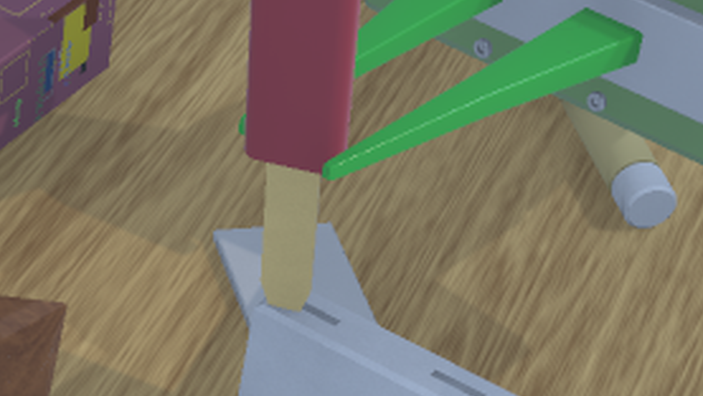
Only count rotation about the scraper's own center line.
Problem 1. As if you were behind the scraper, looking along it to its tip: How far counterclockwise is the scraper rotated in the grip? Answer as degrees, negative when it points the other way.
24

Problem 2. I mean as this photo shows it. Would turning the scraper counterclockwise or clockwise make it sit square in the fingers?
clockwise
